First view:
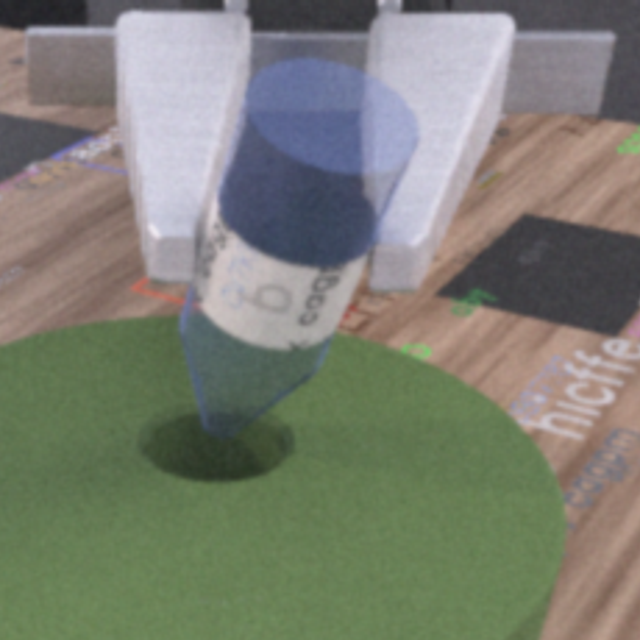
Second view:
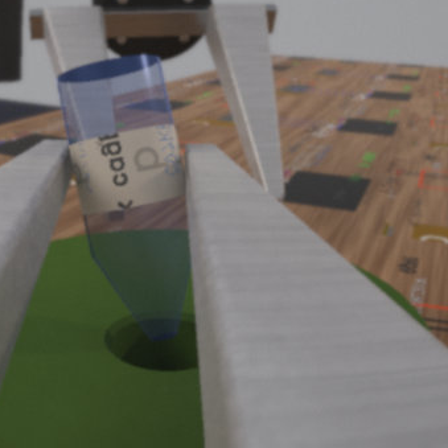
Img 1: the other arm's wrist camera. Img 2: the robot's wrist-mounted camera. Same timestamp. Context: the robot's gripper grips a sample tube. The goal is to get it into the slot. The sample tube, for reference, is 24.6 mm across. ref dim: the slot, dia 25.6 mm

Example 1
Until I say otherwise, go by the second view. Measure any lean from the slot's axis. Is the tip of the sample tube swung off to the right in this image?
Yes.
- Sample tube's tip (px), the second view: (163, 336)
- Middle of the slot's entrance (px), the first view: (215, 439)
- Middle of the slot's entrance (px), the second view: (165, 338)
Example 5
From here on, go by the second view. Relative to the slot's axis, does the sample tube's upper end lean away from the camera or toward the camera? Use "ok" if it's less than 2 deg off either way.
Away
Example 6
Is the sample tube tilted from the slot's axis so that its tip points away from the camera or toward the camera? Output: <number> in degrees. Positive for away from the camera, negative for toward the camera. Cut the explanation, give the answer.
-16.0
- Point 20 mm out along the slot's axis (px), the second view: (168, 262)
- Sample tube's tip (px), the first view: (219, 426)
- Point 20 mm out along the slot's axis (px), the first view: (220, 337)
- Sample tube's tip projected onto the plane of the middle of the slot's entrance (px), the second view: (163, 342)
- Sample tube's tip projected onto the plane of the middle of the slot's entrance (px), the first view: (219, 434)
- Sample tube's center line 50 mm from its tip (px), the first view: (303, 195)
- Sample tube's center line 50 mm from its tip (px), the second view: (119, 125)
